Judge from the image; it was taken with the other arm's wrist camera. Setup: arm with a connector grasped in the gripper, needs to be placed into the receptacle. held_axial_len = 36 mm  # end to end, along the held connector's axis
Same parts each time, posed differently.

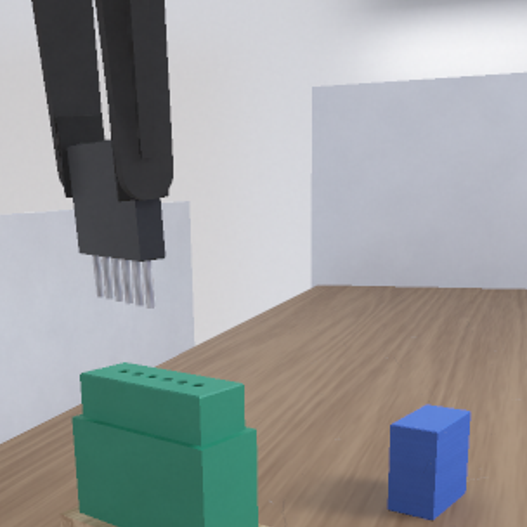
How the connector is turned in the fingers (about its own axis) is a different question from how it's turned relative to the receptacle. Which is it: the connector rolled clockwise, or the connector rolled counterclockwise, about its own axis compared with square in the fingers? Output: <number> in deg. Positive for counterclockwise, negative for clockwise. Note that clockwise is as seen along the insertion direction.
4.4

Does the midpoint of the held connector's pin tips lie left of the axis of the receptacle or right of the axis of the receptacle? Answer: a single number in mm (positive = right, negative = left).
-7.1

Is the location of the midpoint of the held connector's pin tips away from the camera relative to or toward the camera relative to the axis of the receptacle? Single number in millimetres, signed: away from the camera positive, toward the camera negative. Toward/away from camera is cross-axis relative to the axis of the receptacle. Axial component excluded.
-4.4

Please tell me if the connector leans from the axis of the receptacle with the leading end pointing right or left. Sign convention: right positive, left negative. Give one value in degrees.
2.4

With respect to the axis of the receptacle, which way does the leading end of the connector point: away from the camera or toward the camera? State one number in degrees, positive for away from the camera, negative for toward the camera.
1.2

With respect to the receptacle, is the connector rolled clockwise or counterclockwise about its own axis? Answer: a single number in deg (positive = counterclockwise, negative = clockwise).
-15.7
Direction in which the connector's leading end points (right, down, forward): [0.07, 0.95, 0.30]

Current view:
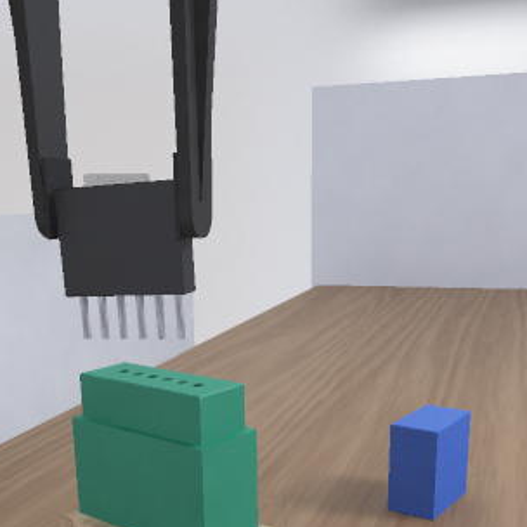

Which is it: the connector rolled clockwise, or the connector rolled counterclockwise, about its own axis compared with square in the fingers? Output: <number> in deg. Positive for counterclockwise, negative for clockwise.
0.0

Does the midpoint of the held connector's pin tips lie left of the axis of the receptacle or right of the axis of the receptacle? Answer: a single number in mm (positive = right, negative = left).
-5.5

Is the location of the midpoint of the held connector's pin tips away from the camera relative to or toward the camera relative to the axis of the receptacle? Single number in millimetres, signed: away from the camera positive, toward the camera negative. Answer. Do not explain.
-1.6

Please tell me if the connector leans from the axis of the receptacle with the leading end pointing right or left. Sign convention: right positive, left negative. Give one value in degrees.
2.0

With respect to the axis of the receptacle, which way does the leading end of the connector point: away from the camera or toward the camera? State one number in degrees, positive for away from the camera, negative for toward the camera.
-1.9

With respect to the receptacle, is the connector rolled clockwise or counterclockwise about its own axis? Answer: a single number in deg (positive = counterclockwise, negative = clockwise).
18.7
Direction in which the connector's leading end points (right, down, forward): [0.06, 0.97, 0.25]

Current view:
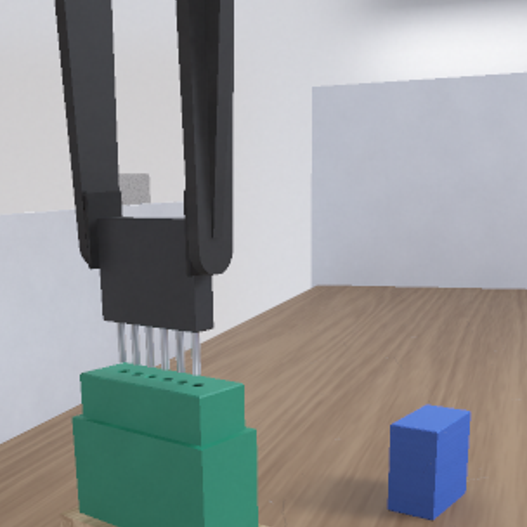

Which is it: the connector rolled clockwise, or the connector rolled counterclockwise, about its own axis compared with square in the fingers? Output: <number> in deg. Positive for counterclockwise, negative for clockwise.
0.0

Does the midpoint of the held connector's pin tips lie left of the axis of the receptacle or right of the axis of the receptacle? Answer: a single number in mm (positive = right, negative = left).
0.0

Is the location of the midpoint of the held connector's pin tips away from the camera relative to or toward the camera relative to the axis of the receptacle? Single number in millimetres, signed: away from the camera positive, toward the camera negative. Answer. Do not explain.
0.0

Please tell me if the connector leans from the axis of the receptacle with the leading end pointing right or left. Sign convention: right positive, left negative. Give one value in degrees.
0.0

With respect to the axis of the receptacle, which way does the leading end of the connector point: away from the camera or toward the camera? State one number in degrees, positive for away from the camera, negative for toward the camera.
0.0

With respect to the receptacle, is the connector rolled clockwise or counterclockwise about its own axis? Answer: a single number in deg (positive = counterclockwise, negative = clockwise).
0.0
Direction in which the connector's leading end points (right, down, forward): [0.03, 0.96, 0.27]

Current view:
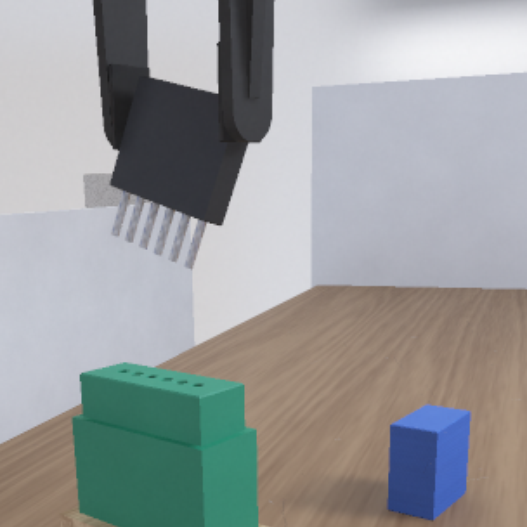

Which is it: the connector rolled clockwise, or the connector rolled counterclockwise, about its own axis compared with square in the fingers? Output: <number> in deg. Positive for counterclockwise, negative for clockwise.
4.7

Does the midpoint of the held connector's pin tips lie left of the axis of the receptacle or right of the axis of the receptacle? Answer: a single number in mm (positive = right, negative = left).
-0.6

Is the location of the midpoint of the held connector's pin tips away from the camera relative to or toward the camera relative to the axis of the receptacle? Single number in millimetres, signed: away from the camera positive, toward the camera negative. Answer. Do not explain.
-6.9

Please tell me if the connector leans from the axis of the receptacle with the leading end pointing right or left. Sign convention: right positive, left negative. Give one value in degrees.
-19.3

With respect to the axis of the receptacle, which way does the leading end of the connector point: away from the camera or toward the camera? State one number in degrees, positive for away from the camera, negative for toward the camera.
1.8

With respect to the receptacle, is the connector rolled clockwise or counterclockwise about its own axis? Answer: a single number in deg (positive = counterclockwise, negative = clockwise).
-1.8
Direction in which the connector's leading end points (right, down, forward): [-0.31, 0.91, 0.26]

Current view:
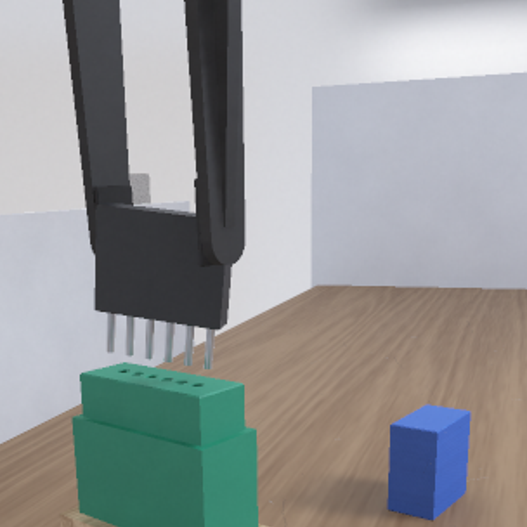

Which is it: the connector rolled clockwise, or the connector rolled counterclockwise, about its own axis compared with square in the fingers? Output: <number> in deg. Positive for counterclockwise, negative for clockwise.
24.0

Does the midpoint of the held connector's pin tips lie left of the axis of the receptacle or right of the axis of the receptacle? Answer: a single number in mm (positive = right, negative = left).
0.1

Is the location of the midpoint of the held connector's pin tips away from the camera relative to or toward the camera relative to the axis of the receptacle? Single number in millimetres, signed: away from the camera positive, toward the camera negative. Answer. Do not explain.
0.2

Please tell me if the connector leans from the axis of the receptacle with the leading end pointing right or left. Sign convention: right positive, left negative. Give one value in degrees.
-5.3

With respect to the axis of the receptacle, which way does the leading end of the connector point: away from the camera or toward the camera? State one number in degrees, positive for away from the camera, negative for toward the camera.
6.6

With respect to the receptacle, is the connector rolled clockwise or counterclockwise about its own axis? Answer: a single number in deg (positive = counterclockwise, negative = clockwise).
24.1
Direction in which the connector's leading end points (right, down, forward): [-0.08, 0.92, 0.37]

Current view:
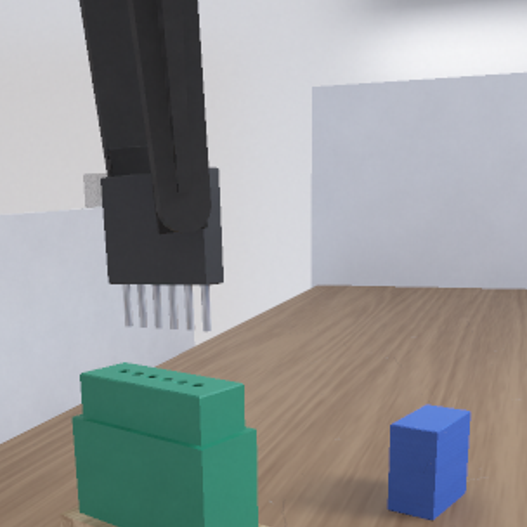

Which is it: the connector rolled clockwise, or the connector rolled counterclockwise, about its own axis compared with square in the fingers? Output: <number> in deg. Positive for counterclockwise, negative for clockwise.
27.8

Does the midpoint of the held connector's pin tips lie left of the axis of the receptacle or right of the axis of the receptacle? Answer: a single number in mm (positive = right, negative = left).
2.4

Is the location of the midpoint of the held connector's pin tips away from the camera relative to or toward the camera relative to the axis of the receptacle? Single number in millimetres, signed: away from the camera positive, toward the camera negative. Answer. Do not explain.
-2.4

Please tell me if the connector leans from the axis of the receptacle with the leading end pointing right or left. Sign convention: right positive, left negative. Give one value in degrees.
0.9

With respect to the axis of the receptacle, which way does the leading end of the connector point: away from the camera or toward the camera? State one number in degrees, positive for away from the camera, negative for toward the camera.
-2.9

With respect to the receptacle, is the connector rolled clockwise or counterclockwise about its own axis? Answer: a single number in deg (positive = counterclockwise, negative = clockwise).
1.3
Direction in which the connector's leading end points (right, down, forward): [0.04, 0.97, 0.23]

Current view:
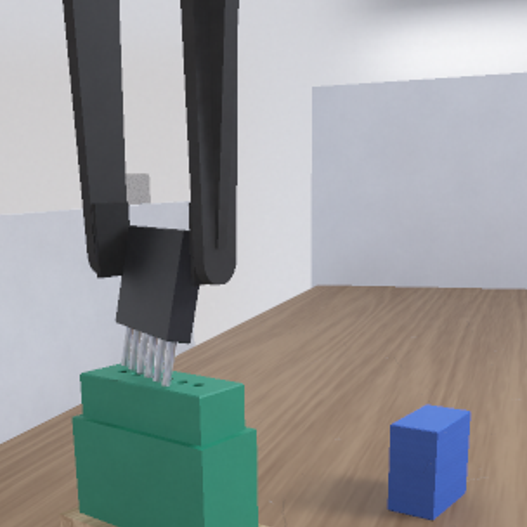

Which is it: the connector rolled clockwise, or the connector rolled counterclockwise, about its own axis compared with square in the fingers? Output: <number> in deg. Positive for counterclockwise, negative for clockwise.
-20.1

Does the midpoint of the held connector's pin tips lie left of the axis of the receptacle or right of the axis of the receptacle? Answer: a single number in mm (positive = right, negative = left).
-3.6

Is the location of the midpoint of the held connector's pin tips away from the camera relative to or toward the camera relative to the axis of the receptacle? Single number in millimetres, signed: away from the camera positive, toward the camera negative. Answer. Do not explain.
2.0

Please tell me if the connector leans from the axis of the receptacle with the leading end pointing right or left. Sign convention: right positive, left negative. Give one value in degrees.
-11.4

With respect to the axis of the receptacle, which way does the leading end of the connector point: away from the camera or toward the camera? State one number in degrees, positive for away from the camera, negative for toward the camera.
-4.9

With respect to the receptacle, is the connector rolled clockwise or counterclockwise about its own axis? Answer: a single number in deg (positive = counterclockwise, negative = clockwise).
-20.6
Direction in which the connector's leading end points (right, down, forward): [-0.16, 0.97, 0.17]
